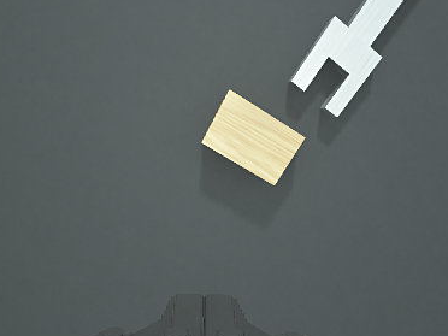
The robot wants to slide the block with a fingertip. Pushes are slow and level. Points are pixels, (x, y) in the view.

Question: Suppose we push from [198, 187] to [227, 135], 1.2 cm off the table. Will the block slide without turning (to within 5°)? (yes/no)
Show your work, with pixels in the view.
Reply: In the view, it goes mostly up.
The center of mass is at [251, 139].
The push's line passes left of the center of mass.
Pushing up, left of the center of mass, turns it clockwise.
Answer: no
